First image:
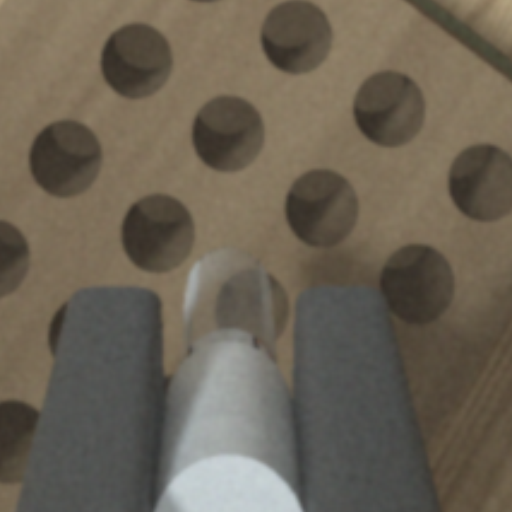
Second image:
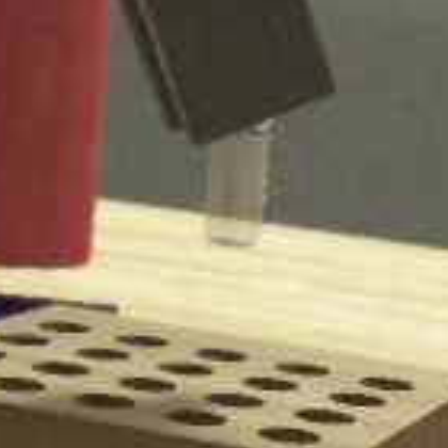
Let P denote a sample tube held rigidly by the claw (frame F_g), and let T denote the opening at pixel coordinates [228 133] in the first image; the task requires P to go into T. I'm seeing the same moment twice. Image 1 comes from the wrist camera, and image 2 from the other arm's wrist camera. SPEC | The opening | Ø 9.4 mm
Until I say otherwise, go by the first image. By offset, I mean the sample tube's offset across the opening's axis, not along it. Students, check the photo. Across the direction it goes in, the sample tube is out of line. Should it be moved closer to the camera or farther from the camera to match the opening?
Closer
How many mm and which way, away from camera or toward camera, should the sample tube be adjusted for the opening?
9 mm toward the camera.
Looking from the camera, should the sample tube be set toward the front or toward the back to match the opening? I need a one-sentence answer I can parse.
It should be set toward the front.
